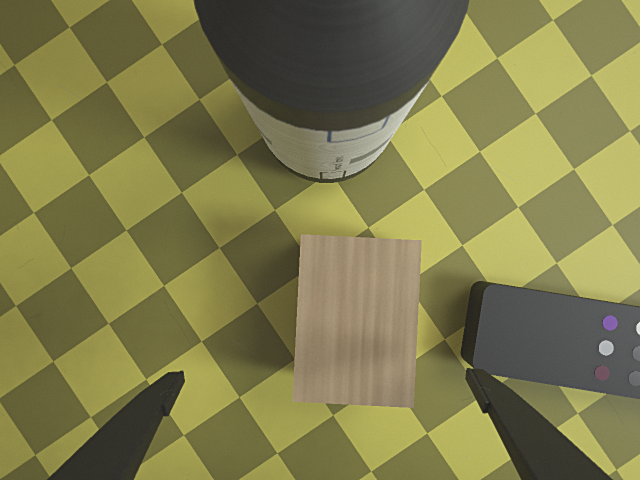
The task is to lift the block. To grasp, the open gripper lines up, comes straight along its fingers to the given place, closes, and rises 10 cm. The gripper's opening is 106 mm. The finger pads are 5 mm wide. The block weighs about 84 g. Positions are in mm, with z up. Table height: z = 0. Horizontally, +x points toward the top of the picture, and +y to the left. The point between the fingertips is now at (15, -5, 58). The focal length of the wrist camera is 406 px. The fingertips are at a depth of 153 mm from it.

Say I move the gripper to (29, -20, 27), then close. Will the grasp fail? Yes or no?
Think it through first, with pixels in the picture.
Open fingertips: (239, 322) and (474, 319)
Their height above the table: 27 mm
Way in: clear.
The fingers overlap it by 12 mm from their tips.
Width at the pads: 51 mm
Once gripped, the pads press on it head-on.
Weight: about 84 g
Center of mass: (353, 313)
The pads can hold that.
Answer: No
